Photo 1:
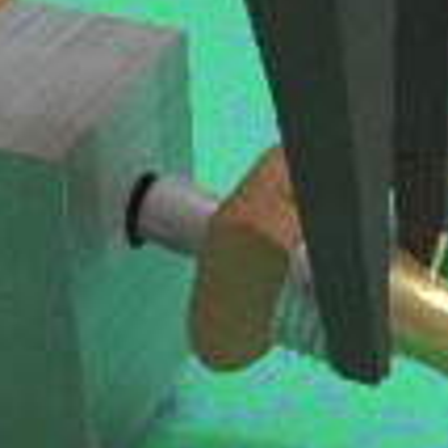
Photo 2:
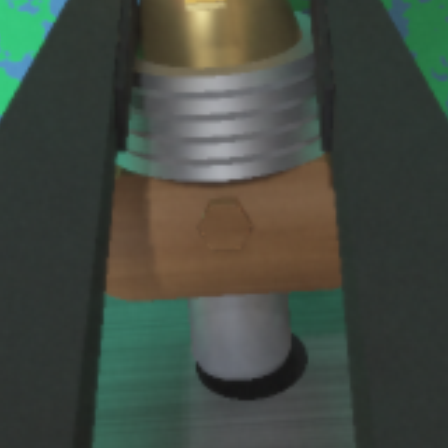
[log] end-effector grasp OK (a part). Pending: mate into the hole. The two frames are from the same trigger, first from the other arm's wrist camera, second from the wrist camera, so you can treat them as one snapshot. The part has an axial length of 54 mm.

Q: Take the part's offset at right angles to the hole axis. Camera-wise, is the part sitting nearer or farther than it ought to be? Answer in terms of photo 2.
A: nearer

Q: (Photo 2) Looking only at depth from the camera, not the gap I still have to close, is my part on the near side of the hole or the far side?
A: It's on the near side.

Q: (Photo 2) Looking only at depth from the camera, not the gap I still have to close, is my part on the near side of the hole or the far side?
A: It's on the near side.

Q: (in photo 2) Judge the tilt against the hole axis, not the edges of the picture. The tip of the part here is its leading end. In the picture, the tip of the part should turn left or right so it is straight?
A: right

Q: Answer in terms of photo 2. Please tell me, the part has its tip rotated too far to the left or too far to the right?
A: Too far to the left.

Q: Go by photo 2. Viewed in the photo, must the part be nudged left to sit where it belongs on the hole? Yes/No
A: No

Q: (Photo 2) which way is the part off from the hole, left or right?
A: left

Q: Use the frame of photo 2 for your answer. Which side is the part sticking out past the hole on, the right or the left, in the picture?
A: left

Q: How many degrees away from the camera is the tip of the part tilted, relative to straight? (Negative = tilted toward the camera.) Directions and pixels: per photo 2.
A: -13°
